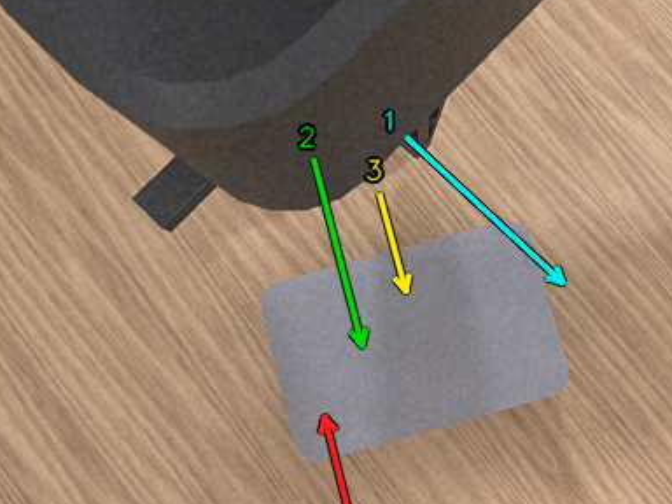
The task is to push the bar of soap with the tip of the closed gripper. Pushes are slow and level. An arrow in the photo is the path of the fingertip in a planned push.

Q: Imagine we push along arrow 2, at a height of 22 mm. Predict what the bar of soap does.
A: It slides, and turns counterclockwise by about 30° (seen from above).
